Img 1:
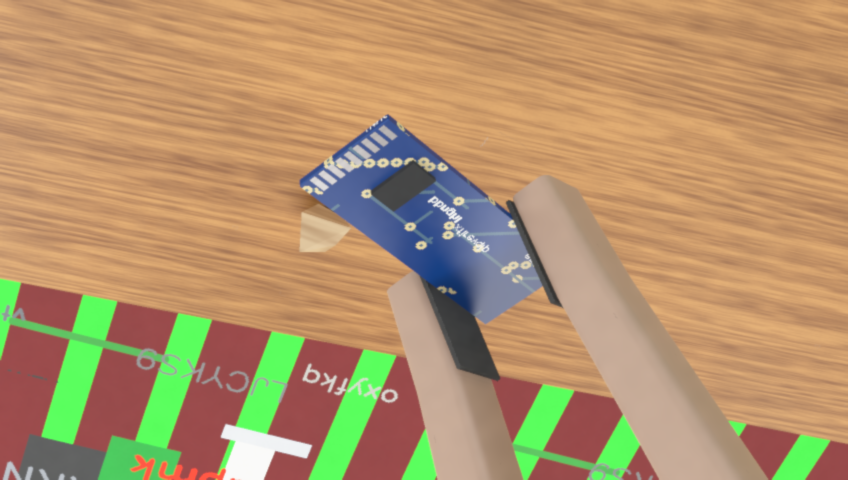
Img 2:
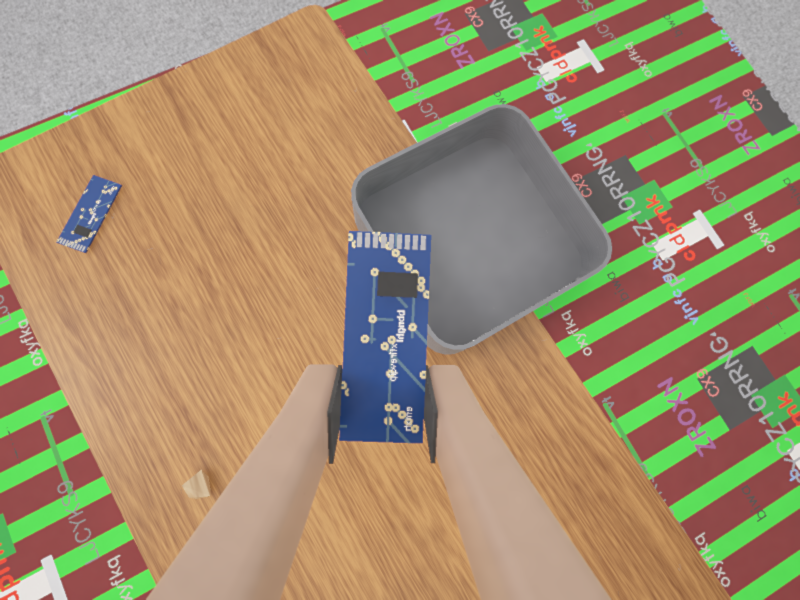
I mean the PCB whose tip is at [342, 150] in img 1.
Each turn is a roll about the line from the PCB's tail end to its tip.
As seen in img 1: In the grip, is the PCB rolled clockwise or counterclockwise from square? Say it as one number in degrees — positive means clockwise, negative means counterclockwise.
0
